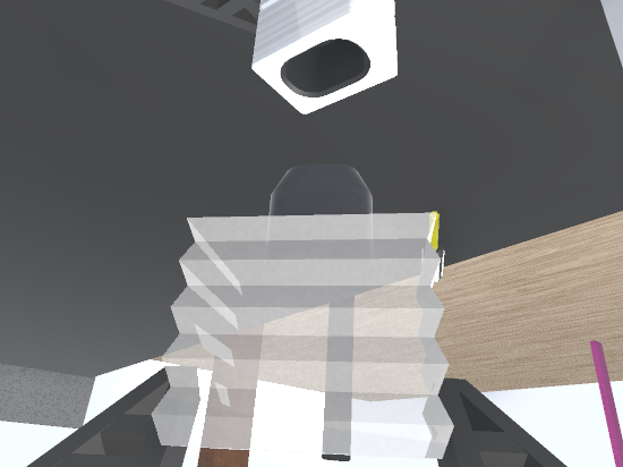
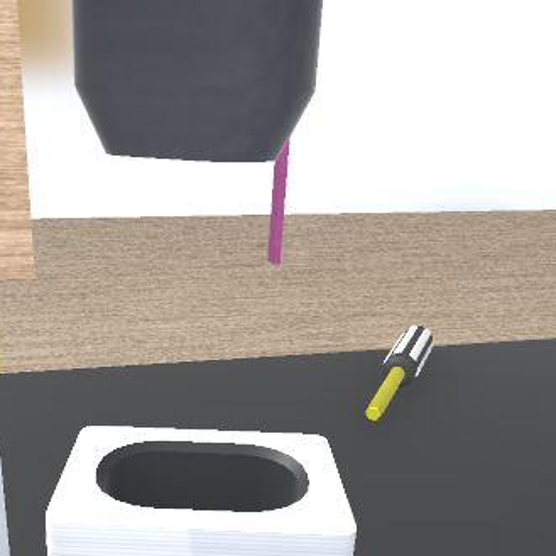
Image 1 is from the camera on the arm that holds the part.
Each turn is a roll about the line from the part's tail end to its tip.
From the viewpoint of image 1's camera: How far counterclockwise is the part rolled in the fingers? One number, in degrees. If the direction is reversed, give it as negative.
8
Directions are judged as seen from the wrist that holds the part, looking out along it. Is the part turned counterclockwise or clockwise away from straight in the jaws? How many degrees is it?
counterclockwise, 8°
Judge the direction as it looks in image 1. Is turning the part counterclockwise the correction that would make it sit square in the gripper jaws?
no
